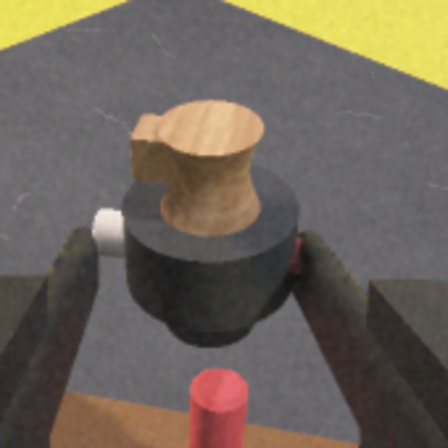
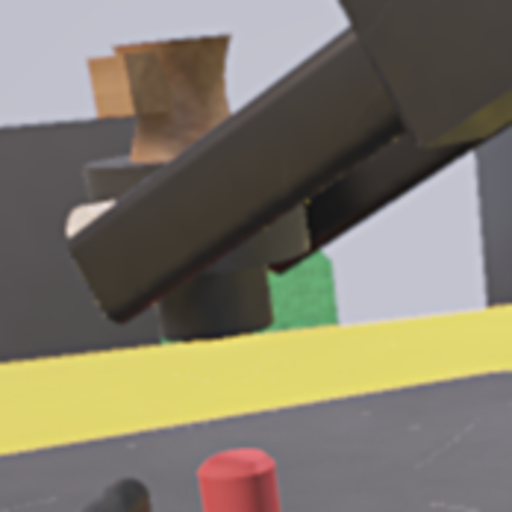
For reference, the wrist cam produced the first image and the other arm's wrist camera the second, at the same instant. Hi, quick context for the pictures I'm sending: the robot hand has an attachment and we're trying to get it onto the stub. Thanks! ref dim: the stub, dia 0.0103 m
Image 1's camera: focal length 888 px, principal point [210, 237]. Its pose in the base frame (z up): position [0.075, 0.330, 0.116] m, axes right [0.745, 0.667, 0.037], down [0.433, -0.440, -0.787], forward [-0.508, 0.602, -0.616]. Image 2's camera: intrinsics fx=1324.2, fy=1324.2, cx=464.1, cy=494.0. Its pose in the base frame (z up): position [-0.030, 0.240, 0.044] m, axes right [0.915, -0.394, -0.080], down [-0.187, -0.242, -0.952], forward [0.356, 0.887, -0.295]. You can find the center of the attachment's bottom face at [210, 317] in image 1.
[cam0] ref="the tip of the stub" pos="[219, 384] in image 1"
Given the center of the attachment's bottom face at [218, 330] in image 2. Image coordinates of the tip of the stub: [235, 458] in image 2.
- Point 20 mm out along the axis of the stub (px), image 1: [225, 301]
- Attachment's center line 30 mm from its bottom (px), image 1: [210, 164]
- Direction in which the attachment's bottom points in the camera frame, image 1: [0.00, 0.79, 0.61]
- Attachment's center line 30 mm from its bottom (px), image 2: [180, 92]
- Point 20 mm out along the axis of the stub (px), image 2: [215, 313]
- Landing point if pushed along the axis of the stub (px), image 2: [236, 463]
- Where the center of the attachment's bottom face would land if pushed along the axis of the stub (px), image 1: [206, 392]

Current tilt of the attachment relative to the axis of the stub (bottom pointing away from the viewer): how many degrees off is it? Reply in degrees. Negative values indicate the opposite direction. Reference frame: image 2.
2

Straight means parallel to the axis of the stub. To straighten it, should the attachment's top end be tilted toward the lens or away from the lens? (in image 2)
Away from the lens, 2 degrees.

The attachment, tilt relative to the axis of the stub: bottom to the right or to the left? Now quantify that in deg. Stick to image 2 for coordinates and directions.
Right, 1°

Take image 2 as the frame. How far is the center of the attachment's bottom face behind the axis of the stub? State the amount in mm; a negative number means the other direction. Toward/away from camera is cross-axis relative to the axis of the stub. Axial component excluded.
-3

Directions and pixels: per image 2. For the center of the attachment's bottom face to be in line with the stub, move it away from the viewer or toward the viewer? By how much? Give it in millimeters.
Away, 3 mm
